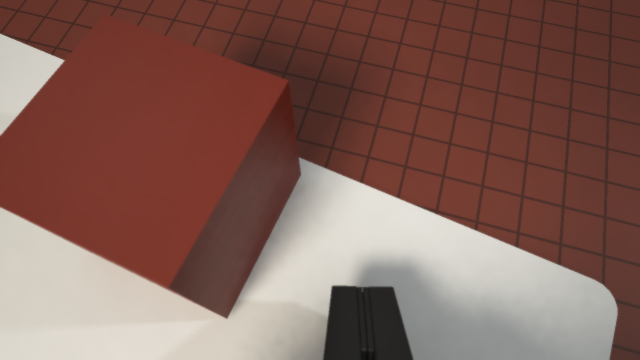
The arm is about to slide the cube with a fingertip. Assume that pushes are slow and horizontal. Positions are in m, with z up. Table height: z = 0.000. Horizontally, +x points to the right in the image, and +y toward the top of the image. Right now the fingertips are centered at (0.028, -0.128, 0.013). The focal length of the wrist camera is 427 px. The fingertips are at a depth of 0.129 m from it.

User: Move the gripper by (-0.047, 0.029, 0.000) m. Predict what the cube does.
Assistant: It slides along with almost no turn.
